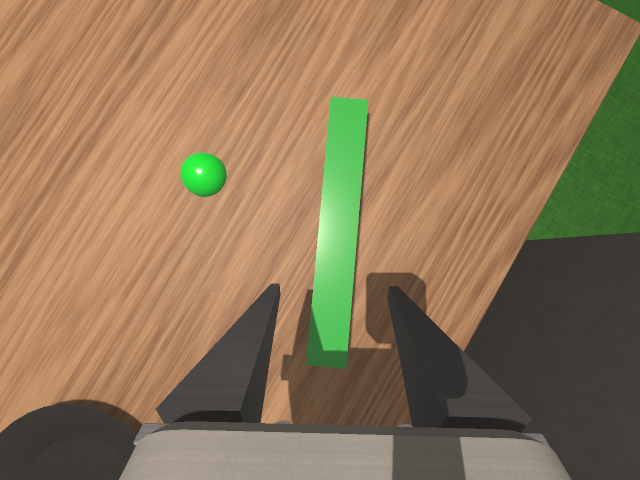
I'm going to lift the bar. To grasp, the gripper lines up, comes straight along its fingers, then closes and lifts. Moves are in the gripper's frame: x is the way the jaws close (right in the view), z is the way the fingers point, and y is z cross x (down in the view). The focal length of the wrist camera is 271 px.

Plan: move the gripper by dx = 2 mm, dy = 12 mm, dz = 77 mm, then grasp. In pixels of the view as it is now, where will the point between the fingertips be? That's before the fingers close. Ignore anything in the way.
[333, 237]

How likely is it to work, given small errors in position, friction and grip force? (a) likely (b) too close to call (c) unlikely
a

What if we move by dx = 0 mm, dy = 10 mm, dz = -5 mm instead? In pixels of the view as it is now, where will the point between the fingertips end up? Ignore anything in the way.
[333, 309]

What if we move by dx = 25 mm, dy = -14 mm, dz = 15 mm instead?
[376, 255]

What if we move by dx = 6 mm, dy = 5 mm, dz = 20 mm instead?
[341, 274]

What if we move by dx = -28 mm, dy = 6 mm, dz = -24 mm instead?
[279, 329]

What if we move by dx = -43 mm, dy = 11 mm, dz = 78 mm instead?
[279, 235]

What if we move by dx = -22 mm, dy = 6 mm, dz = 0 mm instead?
[295, 297]

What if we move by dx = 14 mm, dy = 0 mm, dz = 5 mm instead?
[358, 284]

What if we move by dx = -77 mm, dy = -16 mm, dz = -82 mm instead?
[74, 438]
